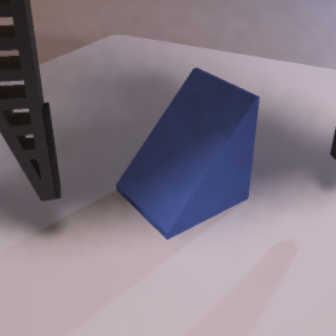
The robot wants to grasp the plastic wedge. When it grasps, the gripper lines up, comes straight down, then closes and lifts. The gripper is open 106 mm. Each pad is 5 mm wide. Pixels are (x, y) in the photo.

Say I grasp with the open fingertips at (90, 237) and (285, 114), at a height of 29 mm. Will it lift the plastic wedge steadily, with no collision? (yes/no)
no
